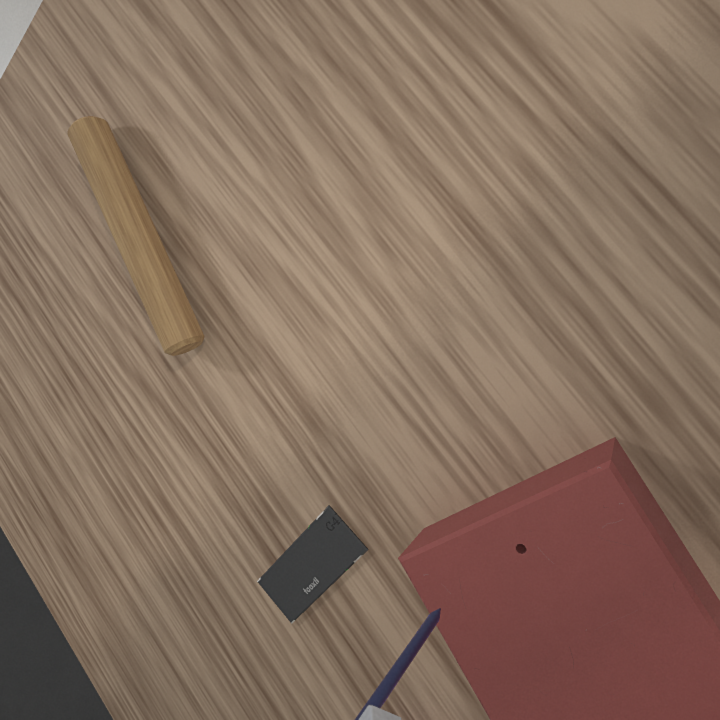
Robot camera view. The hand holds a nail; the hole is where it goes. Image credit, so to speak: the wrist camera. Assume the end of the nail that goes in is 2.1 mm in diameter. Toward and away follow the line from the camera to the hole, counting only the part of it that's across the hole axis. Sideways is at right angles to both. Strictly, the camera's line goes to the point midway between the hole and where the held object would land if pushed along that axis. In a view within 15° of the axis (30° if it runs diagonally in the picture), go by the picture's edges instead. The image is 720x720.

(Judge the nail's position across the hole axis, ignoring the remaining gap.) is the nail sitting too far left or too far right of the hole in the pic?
too far left

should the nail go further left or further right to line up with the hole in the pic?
further right

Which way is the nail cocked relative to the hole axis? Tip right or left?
right

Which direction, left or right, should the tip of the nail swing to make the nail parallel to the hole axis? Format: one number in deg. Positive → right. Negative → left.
-2

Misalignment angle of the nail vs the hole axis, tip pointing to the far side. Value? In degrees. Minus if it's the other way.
-1

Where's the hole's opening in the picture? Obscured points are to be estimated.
(520, 549)

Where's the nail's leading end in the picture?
(440, 608)

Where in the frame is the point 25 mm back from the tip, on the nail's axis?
(384, 688)

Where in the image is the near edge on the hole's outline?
(523, 545)

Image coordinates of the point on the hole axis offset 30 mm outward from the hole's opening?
(491, 614)

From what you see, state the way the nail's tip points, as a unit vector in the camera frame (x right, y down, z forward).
[0.46, -0.13, 0.88]

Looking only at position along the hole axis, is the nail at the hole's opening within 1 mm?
no

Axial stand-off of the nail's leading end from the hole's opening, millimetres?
33 mm

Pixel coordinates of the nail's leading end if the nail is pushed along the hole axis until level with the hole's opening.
(481, 541)
